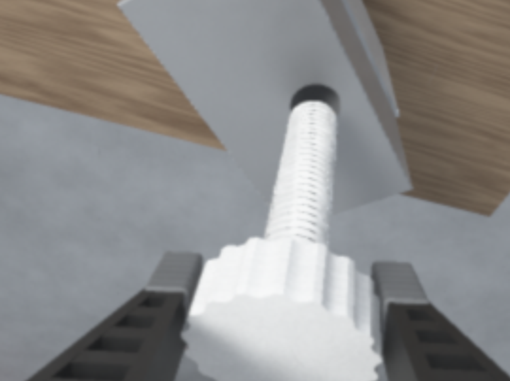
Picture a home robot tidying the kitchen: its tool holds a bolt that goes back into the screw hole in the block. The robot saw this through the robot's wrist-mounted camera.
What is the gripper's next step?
Tilt the bolt's tail end 5° right and 3° away from the camera, pivoting on its tip. Shift the bolt 0.6 mm right and 0.7 mm towards the camera. Then slide it straight in.
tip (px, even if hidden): (314, 121)
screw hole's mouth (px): (315, 106)
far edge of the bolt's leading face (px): (314, 139)
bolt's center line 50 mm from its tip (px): (297, 229)
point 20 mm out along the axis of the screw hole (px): (316, 142)
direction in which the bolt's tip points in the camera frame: [0.14, -0.61, 0.78]
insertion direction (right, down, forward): [0.05, -0.65, 0.76]
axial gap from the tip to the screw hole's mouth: 8.0 mm
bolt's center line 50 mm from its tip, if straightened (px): (316, 236)
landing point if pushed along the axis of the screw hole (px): (313, 107)
